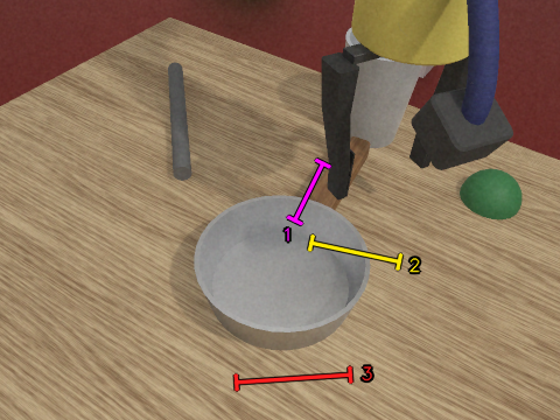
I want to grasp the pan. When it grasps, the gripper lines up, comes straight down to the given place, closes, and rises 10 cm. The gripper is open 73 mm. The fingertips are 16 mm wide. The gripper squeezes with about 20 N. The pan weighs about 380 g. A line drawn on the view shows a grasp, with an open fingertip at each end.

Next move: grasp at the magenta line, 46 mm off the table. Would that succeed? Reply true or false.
false
